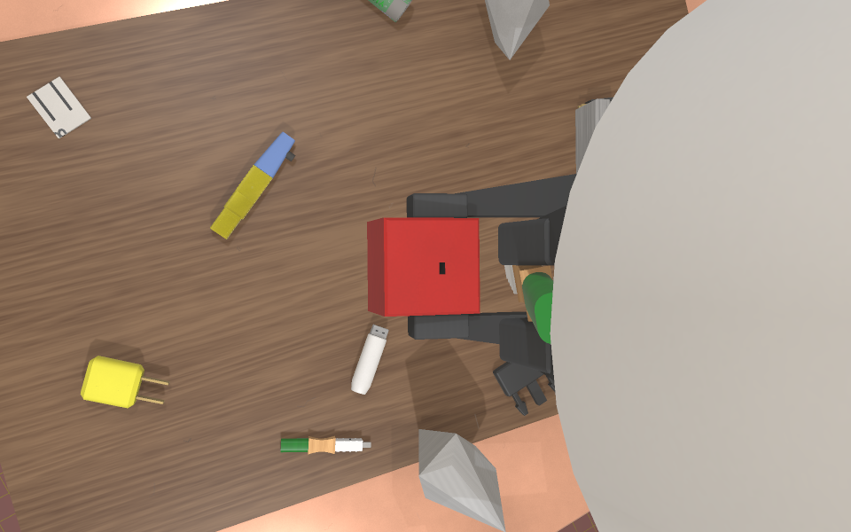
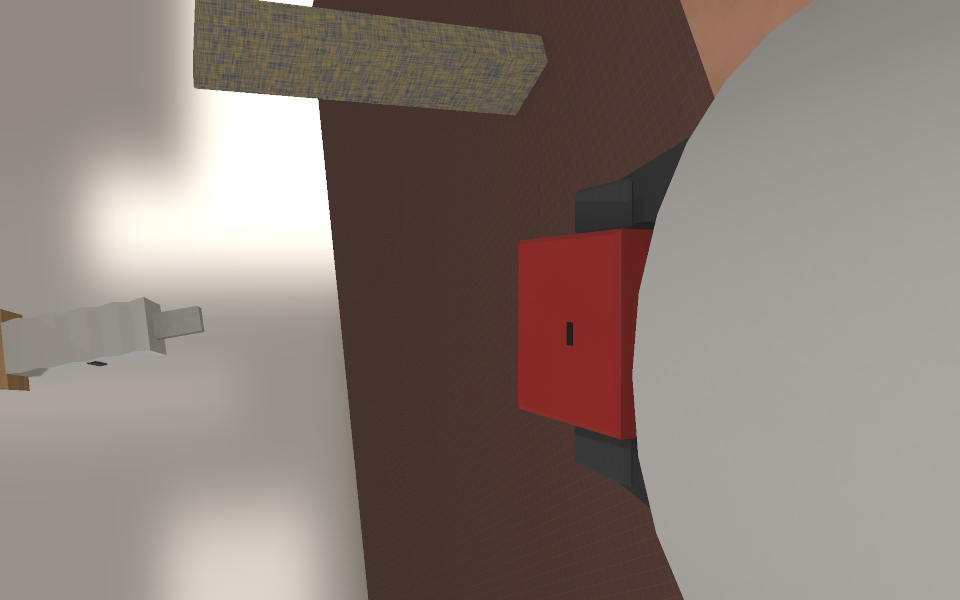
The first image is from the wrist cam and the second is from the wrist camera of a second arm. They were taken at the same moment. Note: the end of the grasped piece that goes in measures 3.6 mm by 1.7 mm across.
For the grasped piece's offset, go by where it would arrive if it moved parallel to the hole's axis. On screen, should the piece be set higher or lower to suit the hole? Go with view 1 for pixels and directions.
lower
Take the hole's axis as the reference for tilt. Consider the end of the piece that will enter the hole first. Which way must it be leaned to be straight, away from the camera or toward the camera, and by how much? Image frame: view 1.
Toward the camera, 18°
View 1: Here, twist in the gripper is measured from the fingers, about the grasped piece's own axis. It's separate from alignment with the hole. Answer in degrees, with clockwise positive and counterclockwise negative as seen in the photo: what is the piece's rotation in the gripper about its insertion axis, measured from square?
-10°
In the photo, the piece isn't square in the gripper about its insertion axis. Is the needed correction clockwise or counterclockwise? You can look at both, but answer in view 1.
Clockwise
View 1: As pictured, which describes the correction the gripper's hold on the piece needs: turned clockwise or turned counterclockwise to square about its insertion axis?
It needs to be turned clockwise.
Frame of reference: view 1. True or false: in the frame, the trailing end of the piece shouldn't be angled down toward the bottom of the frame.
True
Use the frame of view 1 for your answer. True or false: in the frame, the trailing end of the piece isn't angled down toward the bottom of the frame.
False
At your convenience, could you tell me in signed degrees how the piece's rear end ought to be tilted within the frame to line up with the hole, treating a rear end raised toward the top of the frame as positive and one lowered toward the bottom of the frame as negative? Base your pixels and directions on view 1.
+10°
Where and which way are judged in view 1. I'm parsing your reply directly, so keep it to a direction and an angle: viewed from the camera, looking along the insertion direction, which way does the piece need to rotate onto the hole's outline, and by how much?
clockwise 12°
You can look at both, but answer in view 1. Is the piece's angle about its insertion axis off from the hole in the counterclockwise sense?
Yes.
